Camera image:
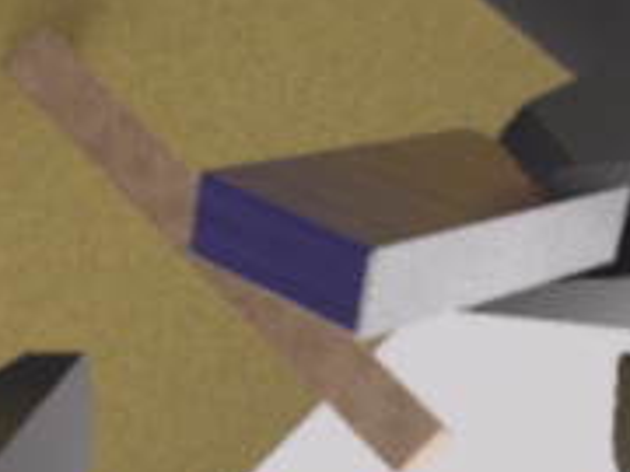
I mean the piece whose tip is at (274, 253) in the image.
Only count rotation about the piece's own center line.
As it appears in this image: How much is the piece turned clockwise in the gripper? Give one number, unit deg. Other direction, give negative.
-30
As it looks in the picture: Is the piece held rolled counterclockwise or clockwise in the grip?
counterclockwise
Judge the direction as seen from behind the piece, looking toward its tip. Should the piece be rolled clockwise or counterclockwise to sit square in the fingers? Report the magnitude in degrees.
counterclockwise, 30°
